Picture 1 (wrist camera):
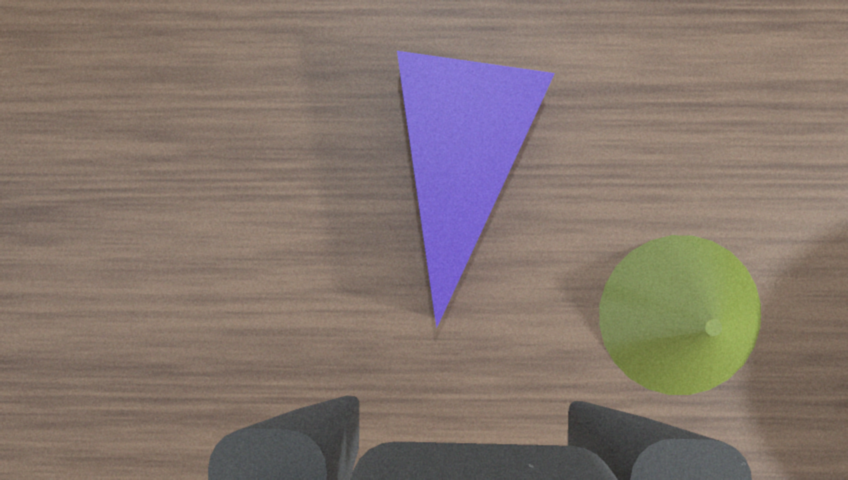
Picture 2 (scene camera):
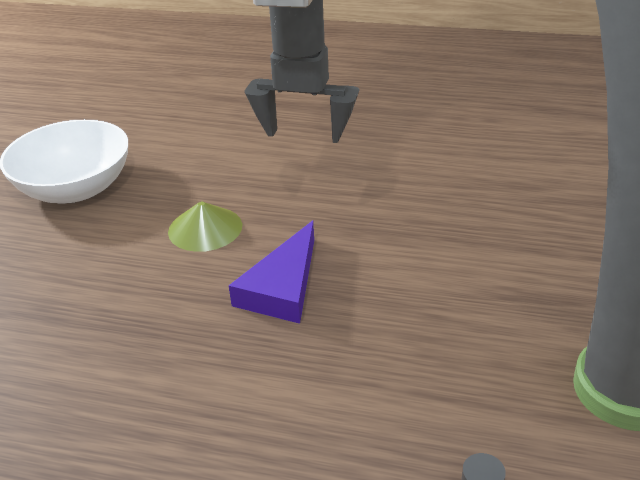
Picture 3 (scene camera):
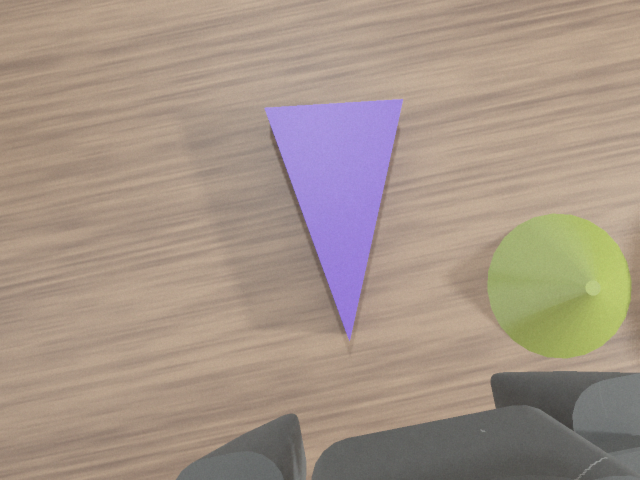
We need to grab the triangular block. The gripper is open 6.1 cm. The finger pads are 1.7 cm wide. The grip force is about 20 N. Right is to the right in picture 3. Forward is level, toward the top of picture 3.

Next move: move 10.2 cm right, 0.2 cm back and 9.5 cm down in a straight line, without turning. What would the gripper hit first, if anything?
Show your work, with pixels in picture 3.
Path of the gripper's tip: [398, 421] to [568, 365]
Height above the table: 12.2 cm to 2.7 cm
Nothing is in the way.
Answer: Nothing
